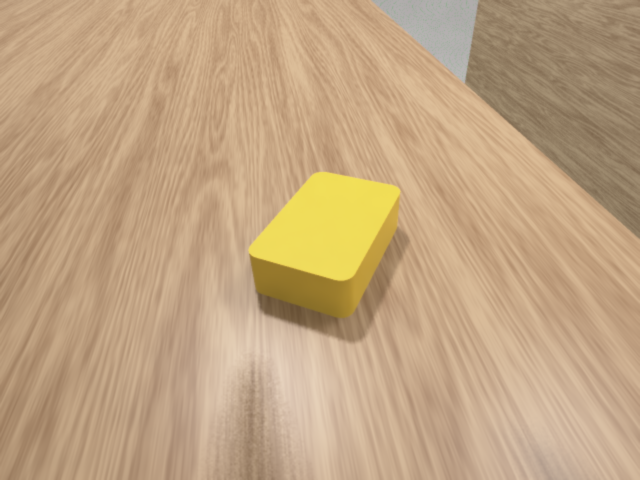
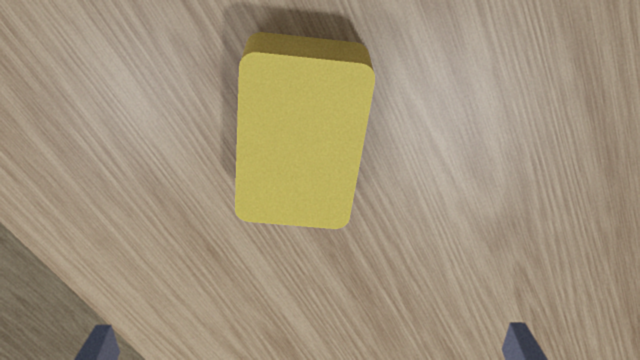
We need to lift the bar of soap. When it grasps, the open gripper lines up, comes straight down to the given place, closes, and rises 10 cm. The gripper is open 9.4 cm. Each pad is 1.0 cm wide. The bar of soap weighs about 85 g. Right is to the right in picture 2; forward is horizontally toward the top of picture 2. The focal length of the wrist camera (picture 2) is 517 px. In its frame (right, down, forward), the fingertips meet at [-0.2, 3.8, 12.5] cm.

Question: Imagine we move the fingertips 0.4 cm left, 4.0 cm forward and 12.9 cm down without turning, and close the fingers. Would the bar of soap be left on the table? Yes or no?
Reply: Yes

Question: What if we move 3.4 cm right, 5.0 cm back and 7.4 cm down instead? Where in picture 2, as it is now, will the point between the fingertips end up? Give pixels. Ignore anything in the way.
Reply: [395, 270]

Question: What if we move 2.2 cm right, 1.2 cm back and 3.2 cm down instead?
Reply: [383, 277]

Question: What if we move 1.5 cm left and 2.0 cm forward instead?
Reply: [244, 276]
